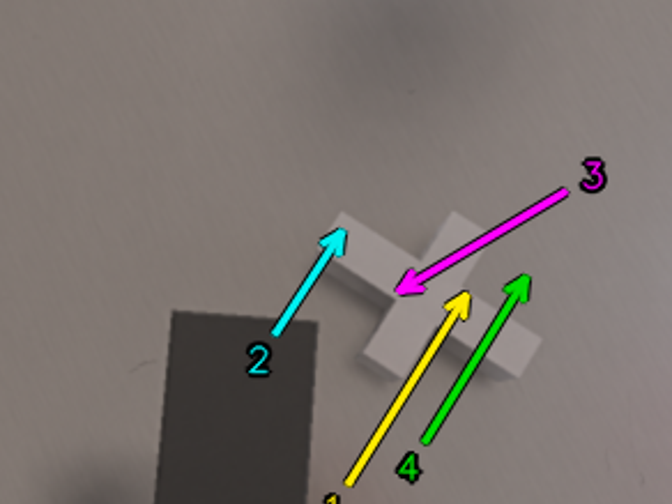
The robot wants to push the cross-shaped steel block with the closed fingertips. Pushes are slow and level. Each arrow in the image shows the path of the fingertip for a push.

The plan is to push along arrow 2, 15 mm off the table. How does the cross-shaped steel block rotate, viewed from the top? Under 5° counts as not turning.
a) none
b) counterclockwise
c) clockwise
c

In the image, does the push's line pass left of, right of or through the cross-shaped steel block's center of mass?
Left of it

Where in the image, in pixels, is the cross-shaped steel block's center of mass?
(421, 299)

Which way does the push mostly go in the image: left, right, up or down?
up

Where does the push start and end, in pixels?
From (275, 333) to (341, 232)
